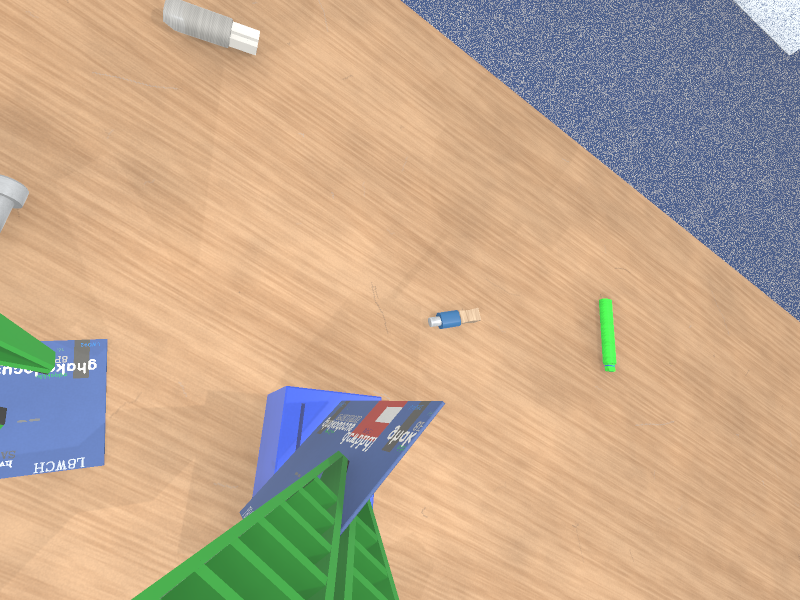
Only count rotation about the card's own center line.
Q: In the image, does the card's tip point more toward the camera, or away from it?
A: Away
